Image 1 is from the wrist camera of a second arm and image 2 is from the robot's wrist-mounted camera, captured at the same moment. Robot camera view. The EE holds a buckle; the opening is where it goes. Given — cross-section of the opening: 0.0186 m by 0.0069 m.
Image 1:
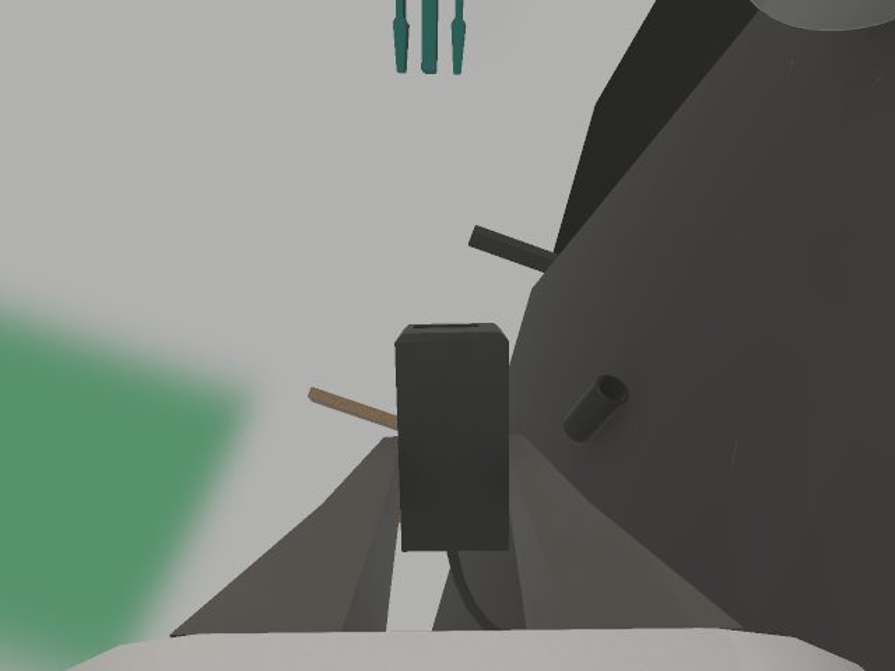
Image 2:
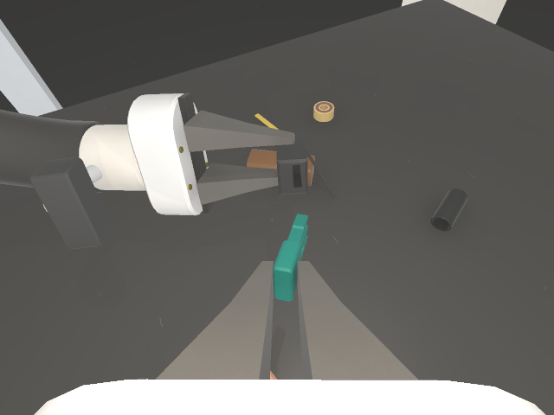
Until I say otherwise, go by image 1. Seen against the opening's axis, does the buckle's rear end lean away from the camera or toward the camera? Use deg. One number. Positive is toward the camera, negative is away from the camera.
15.3
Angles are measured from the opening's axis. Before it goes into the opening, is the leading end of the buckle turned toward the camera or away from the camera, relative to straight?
away
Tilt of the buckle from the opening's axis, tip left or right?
Left
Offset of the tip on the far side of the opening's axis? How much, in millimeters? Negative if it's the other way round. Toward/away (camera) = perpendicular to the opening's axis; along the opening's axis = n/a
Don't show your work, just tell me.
0
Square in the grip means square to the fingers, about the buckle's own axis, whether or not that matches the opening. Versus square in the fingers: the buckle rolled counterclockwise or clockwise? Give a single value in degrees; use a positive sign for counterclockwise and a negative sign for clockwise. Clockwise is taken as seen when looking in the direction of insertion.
0.3
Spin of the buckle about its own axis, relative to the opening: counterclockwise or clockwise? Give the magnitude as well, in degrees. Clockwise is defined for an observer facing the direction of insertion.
Clockwise, 2.3°
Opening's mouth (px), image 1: [446, 326]
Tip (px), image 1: [429, 73]
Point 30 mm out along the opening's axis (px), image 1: [443, 216]
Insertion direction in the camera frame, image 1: [0.02, 0.99, 0.15]
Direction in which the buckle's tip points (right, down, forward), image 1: [-0.03, 0.92, 0.40]
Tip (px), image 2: [302, 226]
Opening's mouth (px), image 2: [297, 176]
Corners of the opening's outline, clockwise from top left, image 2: [292, 165], [301, 164], [302, 187], [293, 187]
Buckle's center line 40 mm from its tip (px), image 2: [284, 279]
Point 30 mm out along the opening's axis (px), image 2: [299, 197]
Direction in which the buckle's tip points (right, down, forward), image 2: [0.26, -0.57, 0.77]
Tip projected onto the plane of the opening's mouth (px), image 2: [296, 172]
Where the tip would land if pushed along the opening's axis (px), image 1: [435, 326]
